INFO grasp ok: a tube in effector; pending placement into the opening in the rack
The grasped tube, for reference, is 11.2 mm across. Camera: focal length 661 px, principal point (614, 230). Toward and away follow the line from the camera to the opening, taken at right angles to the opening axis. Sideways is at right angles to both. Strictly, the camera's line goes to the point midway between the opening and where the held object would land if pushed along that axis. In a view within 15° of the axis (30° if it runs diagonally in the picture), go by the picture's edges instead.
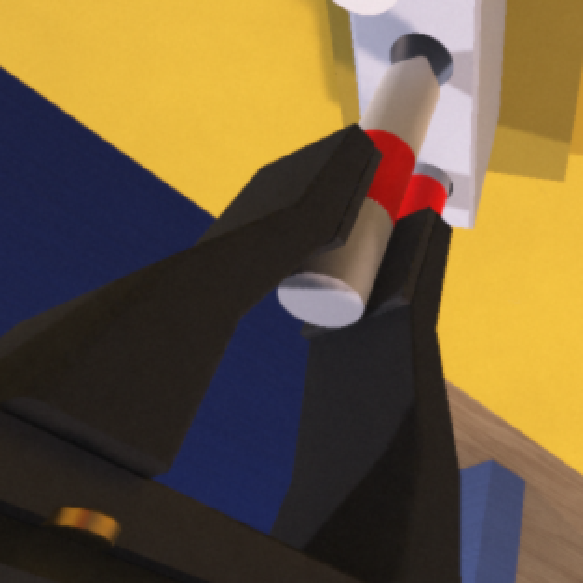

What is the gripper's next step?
It's lined up and straight, so guide it straight in.
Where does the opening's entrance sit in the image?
(421, 61)
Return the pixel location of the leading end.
(421, 62)
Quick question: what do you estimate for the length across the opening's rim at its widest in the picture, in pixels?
66 px
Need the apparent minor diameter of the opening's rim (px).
52 px
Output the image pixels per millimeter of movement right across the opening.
5.2
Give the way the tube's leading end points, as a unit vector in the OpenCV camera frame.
[0.00, -0.69, 0.73]
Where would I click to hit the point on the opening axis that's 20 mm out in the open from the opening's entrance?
(398, 116)
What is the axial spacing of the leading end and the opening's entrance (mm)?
0.1 mm
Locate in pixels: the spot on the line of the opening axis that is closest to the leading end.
(421, 62)
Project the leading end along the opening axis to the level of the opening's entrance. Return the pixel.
(422, 61)
